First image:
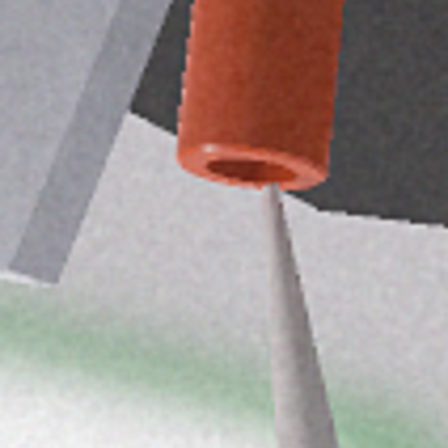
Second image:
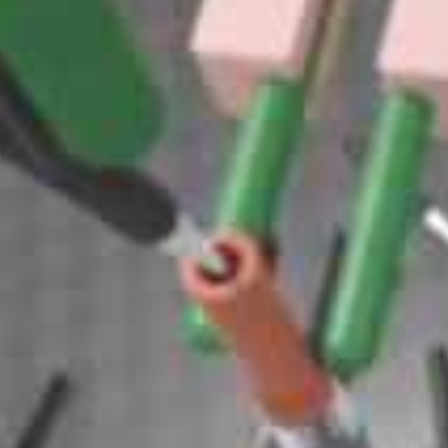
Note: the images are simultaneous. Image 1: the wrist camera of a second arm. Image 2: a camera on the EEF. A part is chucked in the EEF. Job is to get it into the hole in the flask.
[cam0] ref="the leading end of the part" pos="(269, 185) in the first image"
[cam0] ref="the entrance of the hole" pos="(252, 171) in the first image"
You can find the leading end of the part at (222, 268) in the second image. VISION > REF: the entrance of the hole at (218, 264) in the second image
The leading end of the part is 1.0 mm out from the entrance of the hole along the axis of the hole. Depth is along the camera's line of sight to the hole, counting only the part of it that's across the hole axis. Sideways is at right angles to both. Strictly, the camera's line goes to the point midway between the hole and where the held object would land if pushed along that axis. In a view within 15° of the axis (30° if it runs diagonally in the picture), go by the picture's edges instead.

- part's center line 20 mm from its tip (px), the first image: (298, 383)
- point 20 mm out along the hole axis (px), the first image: (230, 374)
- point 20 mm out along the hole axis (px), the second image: (178, 197)
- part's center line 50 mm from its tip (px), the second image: (118, 192)
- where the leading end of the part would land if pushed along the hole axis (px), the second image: (224, 271)
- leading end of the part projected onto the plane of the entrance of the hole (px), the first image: (270, 175)
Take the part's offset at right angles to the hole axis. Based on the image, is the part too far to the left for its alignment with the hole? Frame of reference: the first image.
No
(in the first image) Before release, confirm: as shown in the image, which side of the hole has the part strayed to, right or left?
Right
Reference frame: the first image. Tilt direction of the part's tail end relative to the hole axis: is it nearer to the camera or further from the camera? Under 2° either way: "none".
further
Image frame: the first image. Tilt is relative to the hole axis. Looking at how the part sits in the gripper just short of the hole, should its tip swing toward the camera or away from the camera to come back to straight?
Its tip should swing 14° away from the camera.
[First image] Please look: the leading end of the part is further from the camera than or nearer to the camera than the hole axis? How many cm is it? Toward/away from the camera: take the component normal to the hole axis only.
further, 0.06 cm
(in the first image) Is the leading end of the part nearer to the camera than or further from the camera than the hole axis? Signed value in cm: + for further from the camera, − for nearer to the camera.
0.06
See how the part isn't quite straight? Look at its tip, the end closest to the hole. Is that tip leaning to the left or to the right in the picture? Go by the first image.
Left
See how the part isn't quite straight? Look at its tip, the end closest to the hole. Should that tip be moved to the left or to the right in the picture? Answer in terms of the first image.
Right
